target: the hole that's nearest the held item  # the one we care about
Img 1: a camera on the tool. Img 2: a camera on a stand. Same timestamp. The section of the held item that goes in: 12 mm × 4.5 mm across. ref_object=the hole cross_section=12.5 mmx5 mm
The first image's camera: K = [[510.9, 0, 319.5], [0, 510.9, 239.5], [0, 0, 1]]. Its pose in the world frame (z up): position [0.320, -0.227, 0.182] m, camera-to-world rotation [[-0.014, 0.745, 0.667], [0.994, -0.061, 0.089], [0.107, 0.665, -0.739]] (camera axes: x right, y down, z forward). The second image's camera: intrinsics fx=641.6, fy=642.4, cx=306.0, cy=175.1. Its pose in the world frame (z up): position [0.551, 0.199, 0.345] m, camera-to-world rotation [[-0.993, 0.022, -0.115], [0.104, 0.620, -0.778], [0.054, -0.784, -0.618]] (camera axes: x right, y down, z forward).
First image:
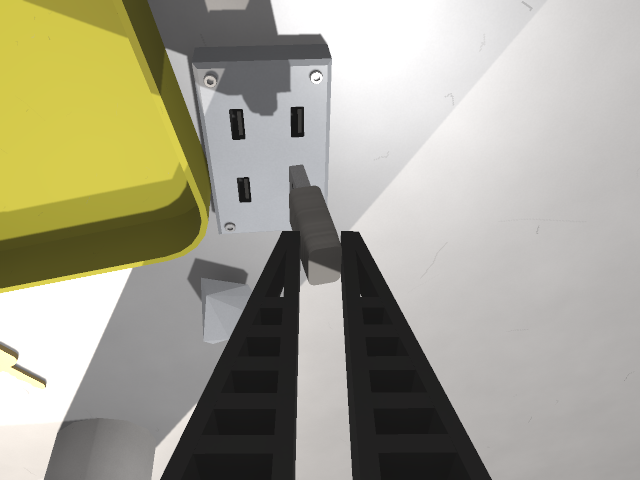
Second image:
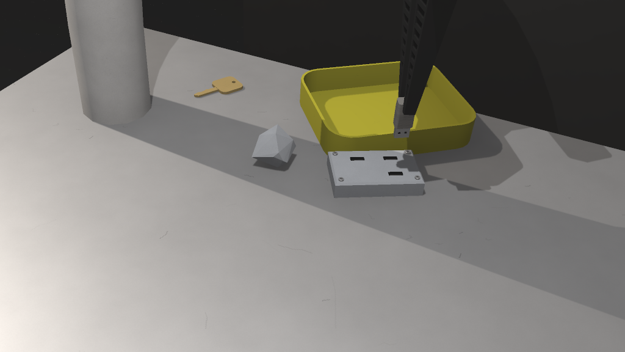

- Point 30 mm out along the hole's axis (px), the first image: [304, 168]

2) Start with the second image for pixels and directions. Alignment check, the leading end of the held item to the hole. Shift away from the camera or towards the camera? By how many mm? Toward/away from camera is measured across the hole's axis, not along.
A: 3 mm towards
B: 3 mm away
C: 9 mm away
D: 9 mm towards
A

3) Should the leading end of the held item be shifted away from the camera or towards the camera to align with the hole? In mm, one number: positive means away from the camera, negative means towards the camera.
-3

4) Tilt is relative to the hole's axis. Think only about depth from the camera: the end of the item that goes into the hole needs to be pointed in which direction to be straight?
Toward the camera
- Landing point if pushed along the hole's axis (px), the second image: [394, 171]
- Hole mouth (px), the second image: [395, 173]
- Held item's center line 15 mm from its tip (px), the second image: [403, 122]
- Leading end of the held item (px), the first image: [296, 180]

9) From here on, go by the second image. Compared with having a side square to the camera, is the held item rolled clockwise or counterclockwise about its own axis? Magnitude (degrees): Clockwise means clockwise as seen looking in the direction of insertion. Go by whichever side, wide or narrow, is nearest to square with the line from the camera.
Can't tell exactly from this view: probably between 3° clockwise and 25° counterclockwise. I'd look again from closer, or from another side.
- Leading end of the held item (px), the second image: [401, 136]
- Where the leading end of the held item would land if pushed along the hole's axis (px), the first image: [288, 122]
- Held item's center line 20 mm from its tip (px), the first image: [310, 222]
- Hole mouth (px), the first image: [297, 122]
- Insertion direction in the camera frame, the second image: [-0.05, 0.78, 0.62]
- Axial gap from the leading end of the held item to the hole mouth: 36 mm
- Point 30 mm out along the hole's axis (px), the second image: [400, 144]
